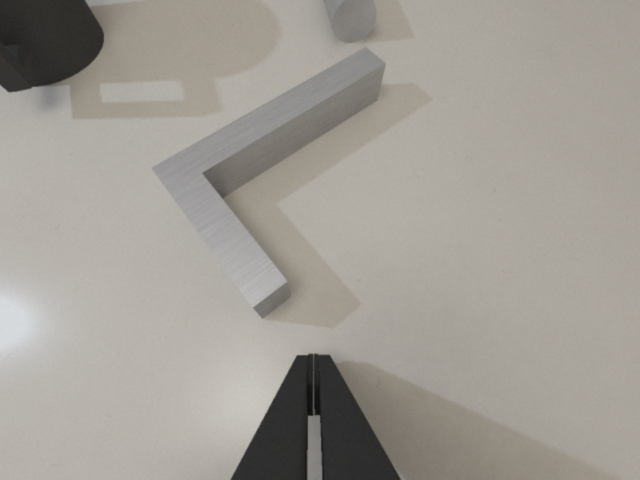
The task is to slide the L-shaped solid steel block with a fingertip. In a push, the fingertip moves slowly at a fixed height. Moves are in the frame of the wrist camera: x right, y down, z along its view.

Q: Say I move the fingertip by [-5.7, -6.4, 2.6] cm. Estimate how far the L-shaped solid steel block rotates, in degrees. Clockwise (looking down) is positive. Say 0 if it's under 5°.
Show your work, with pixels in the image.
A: The push goes from [313, 367] to [198, 215].
In the image, it goes mostly up.
The center of mass is at [267, 163]. Projected to the push's height, it's at [268, 168].
The push's line passes left of the center of mass.
Pushing up, left of the center of mass, turns it clockwise.
Answer: 27

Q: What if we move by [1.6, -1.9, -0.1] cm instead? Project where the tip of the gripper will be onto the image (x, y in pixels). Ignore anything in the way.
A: [352, 321]

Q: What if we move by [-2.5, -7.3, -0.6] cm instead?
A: [248, 185]
